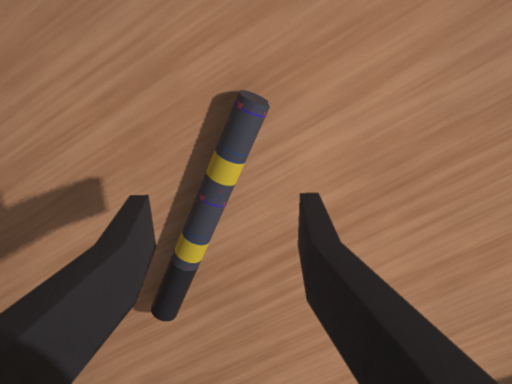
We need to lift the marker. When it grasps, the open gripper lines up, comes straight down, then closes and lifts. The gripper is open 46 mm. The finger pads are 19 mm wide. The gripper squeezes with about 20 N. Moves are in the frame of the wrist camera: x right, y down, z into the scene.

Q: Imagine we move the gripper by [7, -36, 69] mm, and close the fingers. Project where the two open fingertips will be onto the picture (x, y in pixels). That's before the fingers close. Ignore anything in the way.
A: [203, 136] and [299, 135]

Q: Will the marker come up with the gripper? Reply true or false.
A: true
